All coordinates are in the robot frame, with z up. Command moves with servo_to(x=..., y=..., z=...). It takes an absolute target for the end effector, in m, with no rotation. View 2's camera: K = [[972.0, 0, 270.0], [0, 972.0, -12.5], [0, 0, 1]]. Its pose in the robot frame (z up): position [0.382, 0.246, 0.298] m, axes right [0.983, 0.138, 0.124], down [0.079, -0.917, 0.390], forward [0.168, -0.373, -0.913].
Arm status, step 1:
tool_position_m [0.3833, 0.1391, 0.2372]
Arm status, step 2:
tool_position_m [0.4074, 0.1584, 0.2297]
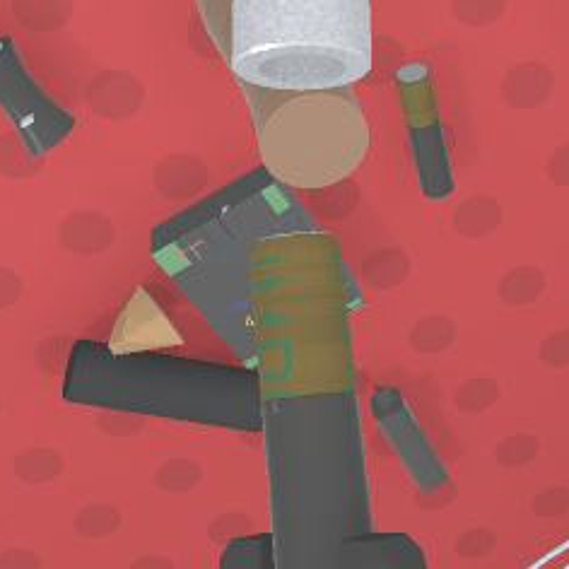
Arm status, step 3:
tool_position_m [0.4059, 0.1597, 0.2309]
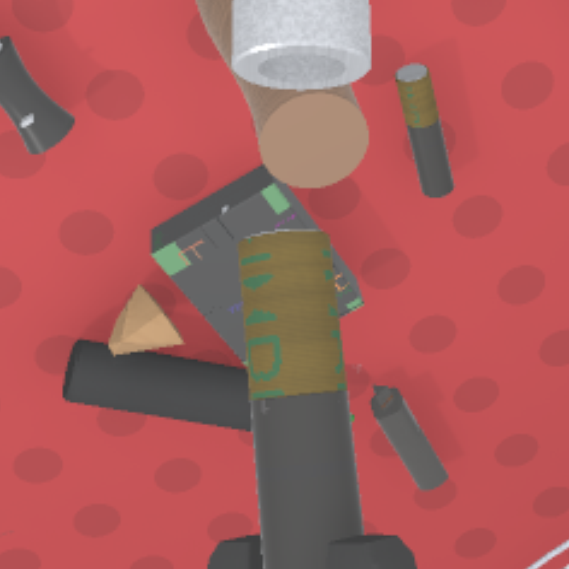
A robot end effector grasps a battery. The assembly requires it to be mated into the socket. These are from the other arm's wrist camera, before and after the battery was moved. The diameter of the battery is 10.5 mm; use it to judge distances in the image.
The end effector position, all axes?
[0.4059, 0.1597, 0.2309]
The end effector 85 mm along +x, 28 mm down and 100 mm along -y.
servo_to(x=0.4909, y=0.0597, z=0.2029)
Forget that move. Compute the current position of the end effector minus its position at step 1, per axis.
[0.0226, 0.0206, -0.0063]
